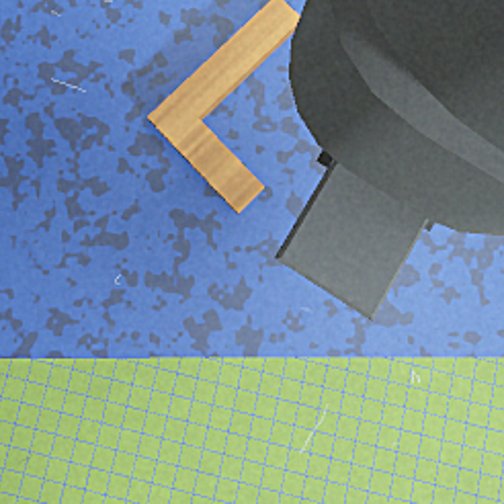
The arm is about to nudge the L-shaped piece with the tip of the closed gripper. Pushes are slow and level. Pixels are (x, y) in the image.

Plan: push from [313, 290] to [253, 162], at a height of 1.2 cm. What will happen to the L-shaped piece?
It slides along with almost no turn.
